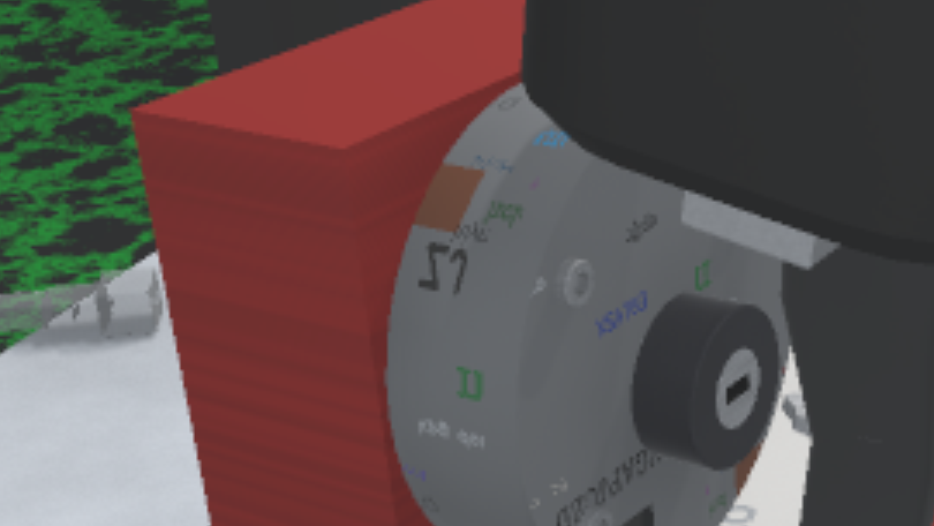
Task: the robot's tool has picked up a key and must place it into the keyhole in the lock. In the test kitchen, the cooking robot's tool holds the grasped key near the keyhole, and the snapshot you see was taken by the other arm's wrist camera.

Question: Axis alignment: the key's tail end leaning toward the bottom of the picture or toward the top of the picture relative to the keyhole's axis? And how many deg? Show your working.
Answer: Tip at x=787, y=400
10 mm back along its center line: x=831, y=439
If it were straight, that would be at x=846, y=413
The difference has a component of 28.8 px toward the bottom of the picture
At about 6.76 px/mm, that's 28.8 / 6.76 = 4.3 mm
Its tail end leans asin(4.3 / 10) = 25° that way, so its tip points toward the top of the picture
Final answer: Down, 25°
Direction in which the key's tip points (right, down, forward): [-0.63, -0.61, 0.48]
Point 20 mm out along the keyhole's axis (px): x=853, y=415
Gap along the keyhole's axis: 8.7 mm
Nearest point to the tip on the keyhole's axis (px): x=787, y=400
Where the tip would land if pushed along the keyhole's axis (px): x=738, y=388
